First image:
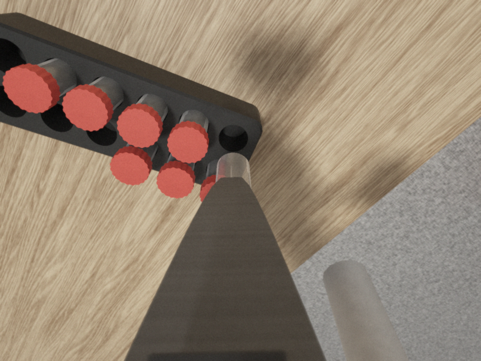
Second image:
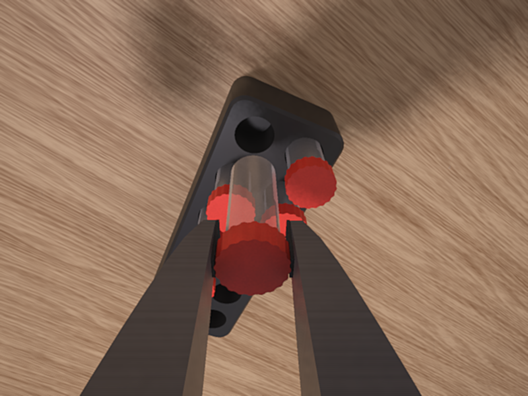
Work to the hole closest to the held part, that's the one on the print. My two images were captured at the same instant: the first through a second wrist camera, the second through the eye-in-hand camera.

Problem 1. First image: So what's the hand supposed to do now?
It's lined up and straight, so slide it straight in.
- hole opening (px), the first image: [233, 138]
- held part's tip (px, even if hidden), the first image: [233, 166]
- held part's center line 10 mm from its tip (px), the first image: [233, 174]
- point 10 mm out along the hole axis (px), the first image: [233, 144]
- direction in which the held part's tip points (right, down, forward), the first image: [-0.02, -0.56, 0.83]
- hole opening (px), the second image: [254, 135]
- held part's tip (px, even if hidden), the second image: [253, 174]
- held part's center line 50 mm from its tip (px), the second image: [252, 242]
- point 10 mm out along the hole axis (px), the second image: [254, 143]
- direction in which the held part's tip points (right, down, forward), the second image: [-0.01, -0.56, 0.83]
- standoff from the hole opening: 43.4 mm
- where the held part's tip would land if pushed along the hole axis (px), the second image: [253, 135]
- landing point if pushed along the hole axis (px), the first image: [233, 137]
